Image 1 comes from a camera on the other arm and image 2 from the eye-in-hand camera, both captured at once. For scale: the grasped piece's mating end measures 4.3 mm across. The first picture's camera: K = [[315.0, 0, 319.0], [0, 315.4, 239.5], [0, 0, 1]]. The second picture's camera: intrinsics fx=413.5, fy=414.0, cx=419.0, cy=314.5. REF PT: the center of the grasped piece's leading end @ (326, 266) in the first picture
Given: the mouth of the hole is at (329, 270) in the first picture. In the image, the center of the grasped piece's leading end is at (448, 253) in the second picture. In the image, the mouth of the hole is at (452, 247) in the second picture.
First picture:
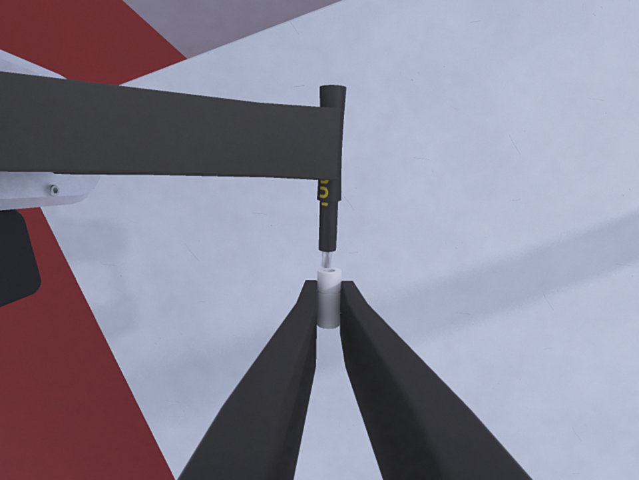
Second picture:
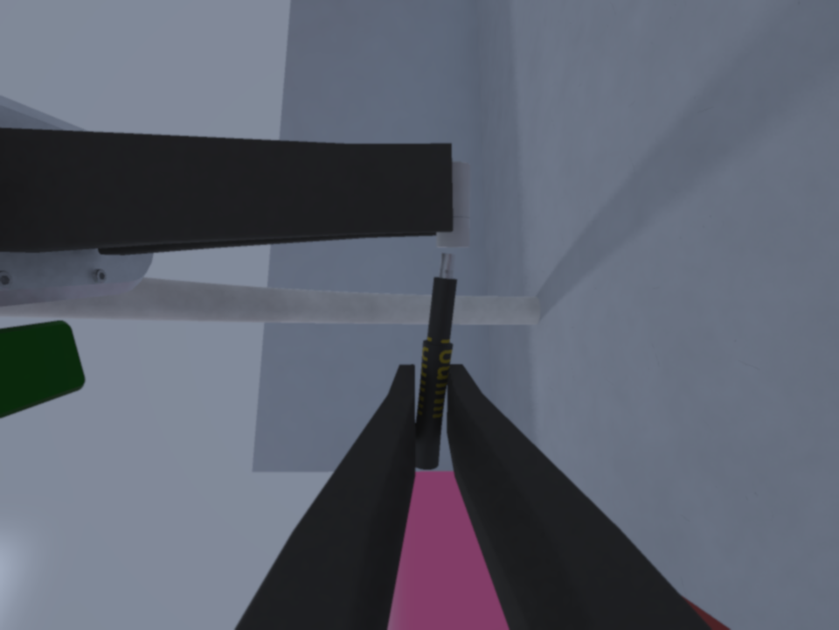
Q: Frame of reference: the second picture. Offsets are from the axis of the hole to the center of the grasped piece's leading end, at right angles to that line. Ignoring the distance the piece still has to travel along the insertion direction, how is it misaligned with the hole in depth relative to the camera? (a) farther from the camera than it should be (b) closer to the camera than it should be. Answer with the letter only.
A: b

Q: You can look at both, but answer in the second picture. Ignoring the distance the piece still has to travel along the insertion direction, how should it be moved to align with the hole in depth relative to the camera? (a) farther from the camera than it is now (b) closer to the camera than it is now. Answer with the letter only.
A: a

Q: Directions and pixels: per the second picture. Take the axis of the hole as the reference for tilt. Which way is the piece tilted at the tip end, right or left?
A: Right

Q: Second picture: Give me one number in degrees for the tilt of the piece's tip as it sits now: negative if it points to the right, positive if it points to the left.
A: -6°

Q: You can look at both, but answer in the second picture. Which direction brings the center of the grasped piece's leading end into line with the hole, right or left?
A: Right
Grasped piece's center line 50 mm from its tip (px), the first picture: (331, 138)
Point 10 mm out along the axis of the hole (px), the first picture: (329, 246)
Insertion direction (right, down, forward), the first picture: [-0.02, 0.98, 0.18]
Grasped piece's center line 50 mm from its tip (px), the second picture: (430, 412)
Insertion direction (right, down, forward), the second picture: [0.00, -0.99, -0.12]
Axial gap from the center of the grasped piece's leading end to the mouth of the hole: 0.2 cm
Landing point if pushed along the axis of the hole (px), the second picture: (448, 247)
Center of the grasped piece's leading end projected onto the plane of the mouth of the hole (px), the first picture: (326, 271)
